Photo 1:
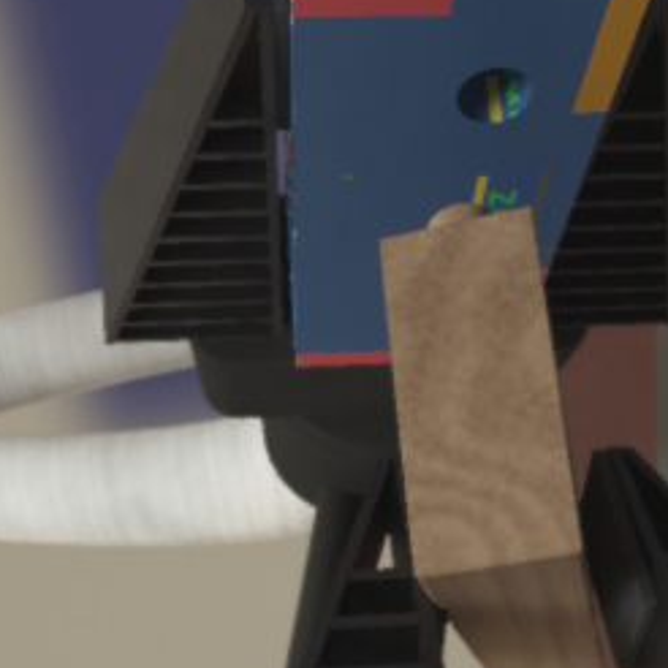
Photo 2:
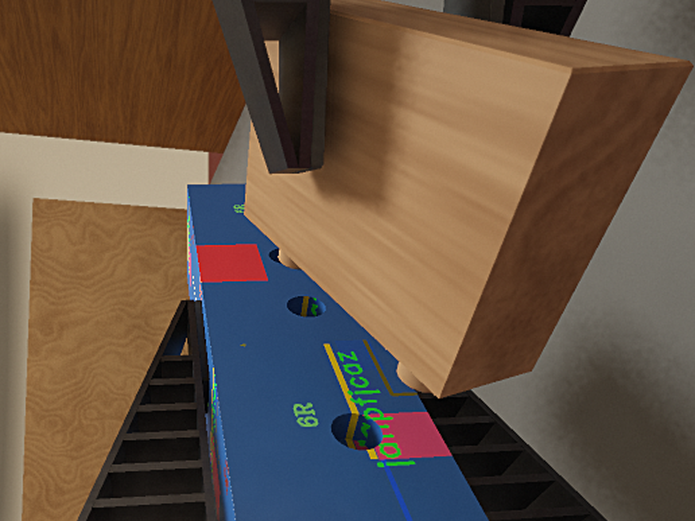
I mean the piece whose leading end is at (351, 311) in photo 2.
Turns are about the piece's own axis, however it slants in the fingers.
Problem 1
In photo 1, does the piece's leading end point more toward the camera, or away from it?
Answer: away
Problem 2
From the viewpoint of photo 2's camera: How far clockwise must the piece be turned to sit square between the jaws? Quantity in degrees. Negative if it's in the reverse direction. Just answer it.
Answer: 17
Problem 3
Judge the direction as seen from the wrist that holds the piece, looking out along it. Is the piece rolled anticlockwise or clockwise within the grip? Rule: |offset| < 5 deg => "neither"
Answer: anticlockwise
